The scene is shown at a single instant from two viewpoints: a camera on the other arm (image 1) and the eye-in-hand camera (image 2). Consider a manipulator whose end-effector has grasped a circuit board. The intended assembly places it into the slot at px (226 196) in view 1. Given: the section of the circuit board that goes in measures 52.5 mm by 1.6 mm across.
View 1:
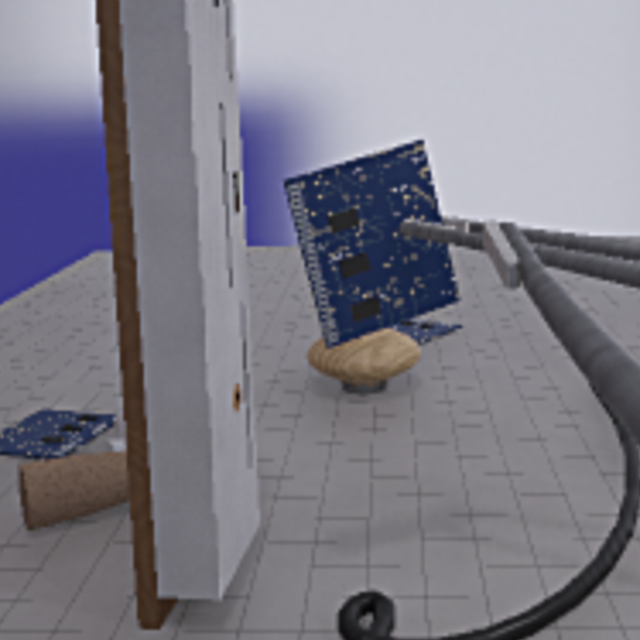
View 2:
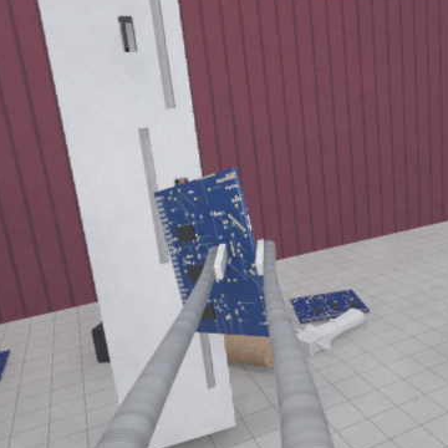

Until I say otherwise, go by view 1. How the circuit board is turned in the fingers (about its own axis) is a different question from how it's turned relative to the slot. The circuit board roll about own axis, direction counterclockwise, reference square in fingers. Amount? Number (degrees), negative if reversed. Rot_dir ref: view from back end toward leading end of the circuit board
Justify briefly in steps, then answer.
Across its leading end, its midline runs from [283, 182] to [326, 346]
Square in the fingers, that would run from [279, 182] to [331, 348]
So it's rolled about 10° counterclockwise
So: +10
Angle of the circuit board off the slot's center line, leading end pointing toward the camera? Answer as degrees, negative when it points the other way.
+27
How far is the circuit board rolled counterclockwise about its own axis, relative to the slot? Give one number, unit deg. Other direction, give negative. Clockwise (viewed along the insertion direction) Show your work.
Across its leading end, its midline runs from [283, 182] to [326, 346]
Matched to the slot, that would run from [283, 182] to [327, 347]
So it's rolled about 2° counterclockwise
So: +2
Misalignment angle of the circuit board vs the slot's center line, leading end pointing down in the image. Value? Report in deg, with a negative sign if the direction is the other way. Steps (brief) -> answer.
Leading end at [305, 265]
30 mm back along its center line: [396, 236]
If it were straight, that would be at [407, 265]
The difference has a component of 28.0 px up in the image
At about 3.36 px/mm, that's 28.0 / 3.36 = 8.3 mm
Its back end leans asin(8.3 / 30) = 16° that way, so its leading end points down in the image
So: +16
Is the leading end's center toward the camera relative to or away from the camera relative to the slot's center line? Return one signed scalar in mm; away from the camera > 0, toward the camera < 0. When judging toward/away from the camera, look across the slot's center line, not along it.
+5.3
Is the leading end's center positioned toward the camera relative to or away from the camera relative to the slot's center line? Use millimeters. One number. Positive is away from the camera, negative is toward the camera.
+5.3
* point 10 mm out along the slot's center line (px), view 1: [259, 196]
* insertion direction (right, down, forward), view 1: [-0.99, 0.02, 0.16]
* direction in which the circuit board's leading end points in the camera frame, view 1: [-0.91, 0.29, -0.31]
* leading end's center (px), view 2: [173, 262]
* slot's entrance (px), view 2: [154, 198]
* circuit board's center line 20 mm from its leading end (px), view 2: [205, 258]
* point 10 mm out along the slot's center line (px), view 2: [155, 201]
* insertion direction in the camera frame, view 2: [-0.35, -0.19, 0.92]
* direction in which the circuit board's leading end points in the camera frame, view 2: [-0.73, 0.12, 0.68]
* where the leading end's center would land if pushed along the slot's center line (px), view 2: [168, 248]
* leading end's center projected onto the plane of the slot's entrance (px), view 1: [232, 266]
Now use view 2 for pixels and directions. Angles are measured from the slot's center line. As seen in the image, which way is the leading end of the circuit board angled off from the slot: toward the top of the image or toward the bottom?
bottom
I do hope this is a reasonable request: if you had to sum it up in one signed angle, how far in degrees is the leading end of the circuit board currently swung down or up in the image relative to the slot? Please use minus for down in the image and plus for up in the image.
-15°
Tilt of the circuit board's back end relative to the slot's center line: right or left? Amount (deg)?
27 deg right
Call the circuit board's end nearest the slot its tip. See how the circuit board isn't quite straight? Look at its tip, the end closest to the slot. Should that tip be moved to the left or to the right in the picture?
Right
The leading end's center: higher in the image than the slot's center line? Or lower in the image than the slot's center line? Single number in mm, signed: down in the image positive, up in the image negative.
+20.9
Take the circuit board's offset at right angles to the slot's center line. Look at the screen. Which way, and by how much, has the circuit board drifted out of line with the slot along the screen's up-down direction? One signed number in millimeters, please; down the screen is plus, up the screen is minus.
+20.9 mm
